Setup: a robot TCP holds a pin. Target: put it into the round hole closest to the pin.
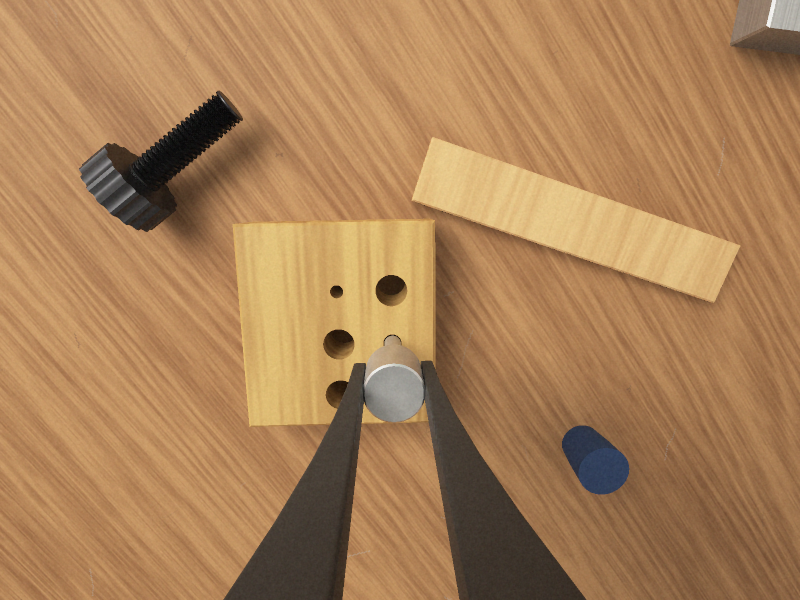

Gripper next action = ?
It's lined up and straight, so slide it straight in.
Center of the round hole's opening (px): [392, 343]
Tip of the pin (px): [392, 343]
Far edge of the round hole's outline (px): [392, 352]
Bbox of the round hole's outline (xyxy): [383, 334, 401, 352]
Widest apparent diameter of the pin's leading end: 17 px
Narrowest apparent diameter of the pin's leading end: 16 px
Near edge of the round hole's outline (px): [392, 334]
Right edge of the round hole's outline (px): [401, 343]
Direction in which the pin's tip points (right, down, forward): [-0.02, -0.19, 0.98]
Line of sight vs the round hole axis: 16 deg
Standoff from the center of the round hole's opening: 0.2 mm
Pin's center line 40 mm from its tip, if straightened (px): [393, 386]
